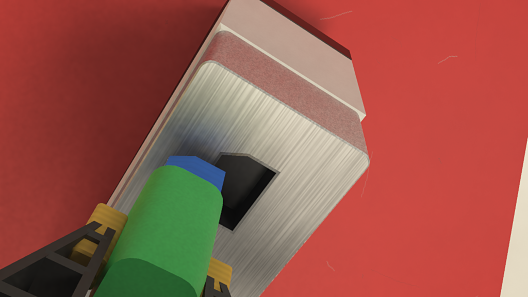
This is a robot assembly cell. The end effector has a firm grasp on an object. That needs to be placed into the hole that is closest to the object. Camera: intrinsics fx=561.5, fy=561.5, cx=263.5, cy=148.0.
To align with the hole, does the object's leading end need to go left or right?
Right
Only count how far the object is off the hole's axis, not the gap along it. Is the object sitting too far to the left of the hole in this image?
Yes
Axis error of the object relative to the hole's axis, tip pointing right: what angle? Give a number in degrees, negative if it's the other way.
0
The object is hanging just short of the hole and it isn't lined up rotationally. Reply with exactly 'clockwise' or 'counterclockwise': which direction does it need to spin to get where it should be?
clockwise
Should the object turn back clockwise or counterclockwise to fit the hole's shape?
clockwise
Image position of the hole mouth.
(230,189)
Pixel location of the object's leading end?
(181,190)
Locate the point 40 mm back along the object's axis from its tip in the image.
(145,290)
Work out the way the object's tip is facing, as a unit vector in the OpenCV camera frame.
[0.05, -0.45, 0.89]
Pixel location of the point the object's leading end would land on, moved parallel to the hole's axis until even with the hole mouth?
(185,181)
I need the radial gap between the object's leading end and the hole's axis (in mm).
13 mm
